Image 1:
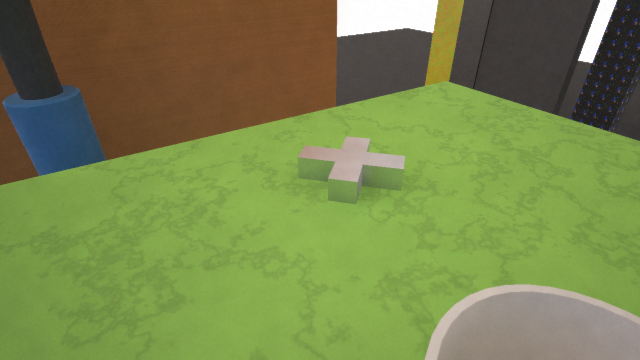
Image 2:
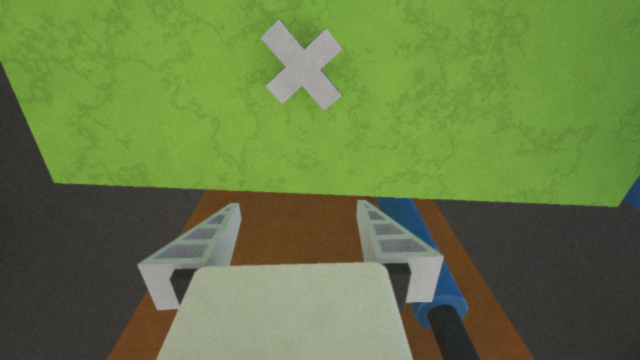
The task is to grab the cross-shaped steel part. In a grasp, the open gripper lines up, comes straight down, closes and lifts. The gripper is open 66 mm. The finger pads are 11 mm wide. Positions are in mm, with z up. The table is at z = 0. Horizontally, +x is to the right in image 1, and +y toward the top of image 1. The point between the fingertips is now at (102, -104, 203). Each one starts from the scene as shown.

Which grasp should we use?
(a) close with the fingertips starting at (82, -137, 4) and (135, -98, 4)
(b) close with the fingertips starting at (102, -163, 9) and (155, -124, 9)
(b)

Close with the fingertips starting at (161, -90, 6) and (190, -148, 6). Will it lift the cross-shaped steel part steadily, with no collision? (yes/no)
no

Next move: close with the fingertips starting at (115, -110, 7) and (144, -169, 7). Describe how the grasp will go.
It's held firmly, and lifts cleanly.

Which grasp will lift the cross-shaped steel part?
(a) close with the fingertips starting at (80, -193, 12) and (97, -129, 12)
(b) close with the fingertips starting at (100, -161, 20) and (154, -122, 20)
(b)

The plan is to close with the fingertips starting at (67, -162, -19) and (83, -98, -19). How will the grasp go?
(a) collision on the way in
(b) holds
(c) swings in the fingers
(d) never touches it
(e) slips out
a

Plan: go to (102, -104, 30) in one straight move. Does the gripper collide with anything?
No.
